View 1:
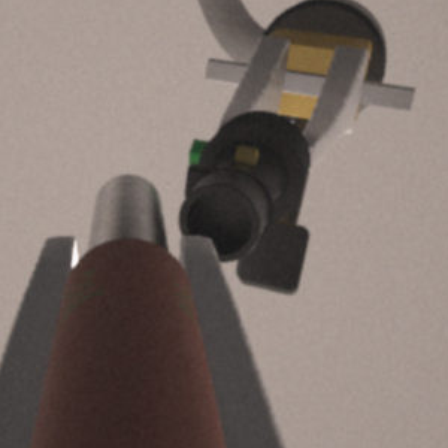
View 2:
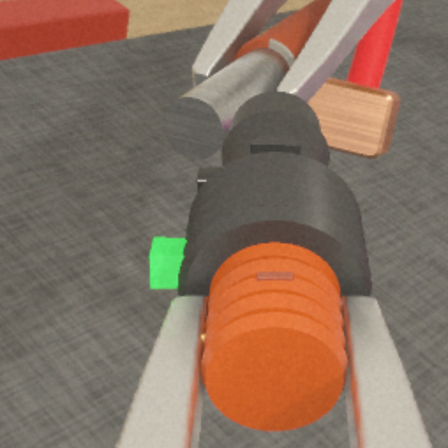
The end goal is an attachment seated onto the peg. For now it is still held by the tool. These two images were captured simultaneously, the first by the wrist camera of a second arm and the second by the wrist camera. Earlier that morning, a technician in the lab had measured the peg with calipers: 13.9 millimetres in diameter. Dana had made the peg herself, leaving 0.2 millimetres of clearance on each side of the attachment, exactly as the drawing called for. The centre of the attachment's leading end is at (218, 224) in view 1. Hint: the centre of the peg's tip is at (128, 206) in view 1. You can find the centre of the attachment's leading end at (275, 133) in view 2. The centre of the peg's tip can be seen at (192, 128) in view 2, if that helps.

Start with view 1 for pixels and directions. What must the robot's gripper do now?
Swing the attachment's tail end 20° to the left, pivoting on its leading end. Move the attachment 17.9 mm to the left and 9.2 mm toward the viewer. Then slide it straight on.
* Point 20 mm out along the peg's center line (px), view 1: (128, 181)
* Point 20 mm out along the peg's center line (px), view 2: (149, 161)
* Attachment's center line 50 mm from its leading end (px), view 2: (275, 276)
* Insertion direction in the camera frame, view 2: [0.31, -0.43, 0.85]
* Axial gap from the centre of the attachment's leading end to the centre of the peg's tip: 3.9 mm
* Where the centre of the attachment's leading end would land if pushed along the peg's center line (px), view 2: (282, 127)
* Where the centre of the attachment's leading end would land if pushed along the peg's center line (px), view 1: (220, 230)
